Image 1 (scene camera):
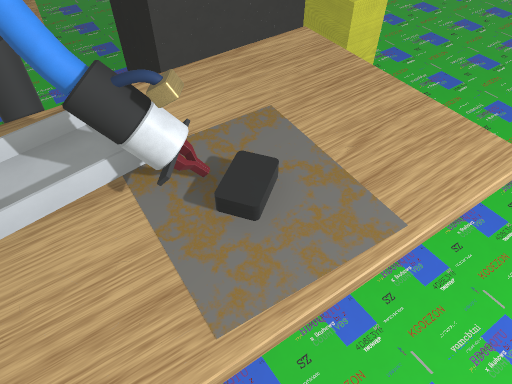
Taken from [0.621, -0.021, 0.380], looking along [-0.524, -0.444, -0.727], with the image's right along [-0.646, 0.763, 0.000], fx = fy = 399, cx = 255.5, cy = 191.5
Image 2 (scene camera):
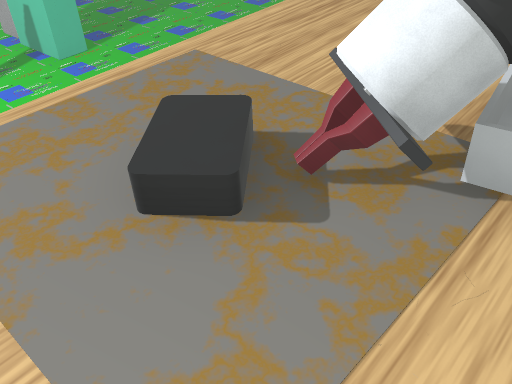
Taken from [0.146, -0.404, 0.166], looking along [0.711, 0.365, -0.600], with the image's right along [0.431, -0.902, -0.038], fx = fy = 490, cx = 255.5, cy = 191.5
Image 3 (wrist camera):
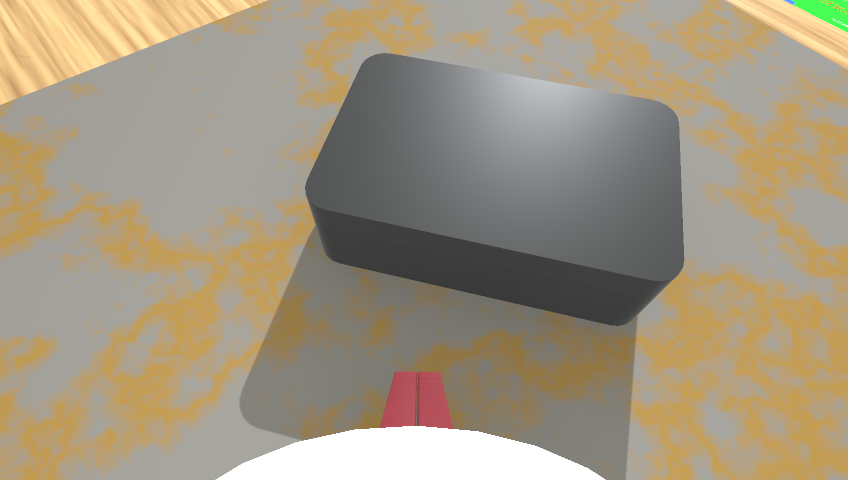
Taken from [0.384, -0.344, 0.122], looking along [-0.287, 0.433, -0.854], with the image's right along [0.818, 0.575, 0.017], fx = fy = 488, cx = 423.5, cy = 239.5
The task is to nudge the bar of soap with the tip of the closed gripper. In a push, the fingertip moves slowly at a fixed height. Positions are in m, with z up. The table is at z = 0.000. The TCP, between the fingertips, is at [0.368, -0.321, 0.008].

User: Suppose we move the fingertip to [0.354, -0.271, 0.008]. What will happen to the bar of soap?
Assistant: It slides along with almost no turn.

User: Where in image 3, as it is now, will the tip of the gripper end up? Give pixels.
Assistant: [479, 217]
